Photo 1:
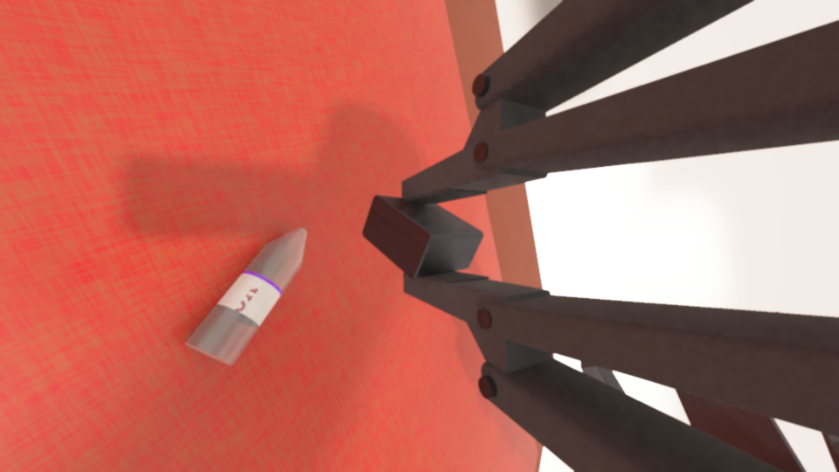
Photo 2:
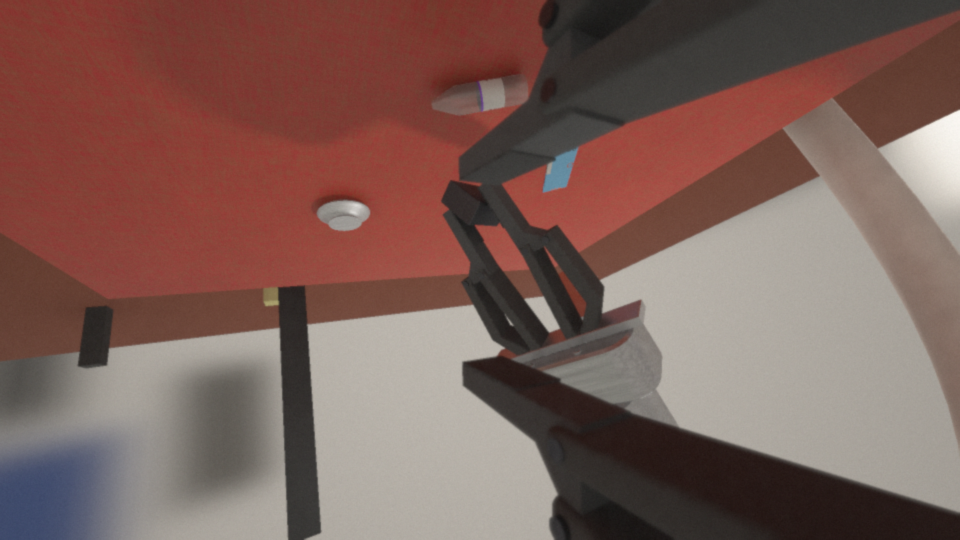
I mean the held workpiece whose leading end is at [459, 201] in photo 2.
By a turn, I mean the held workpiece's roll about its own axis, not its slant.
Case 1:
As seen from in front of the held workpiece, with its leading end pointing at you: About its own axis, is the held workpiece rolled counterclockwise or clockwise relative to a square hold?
Counterclockwise
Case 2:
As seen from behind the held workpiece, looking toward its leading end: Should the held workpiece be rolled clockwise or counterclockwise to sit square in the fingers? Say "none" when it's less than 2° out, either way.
Counterclockwise
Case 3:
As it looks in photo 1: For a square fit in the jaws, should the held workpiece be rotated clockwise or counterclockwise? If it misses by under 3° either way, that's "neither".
Counterclockwise
